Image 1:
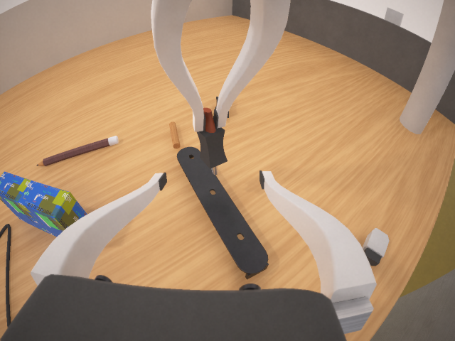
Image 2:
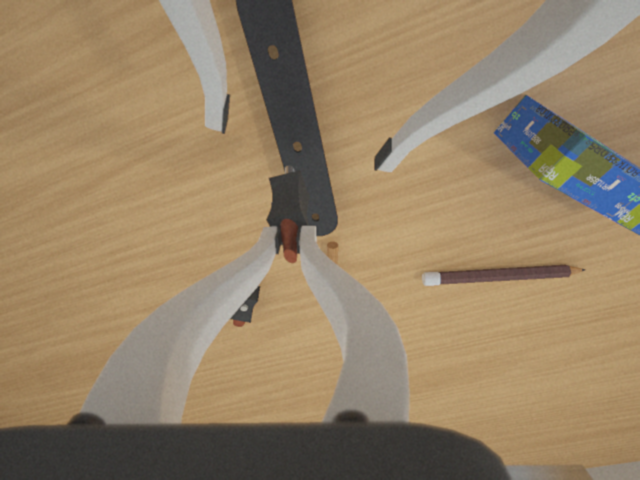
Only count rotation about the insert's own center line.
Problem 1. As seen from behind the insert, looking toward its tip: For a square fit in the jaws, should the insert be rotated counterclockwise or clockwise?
clockwise

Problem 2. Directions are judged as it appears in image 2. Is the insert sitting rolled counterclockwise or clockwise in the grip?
counterclockwise
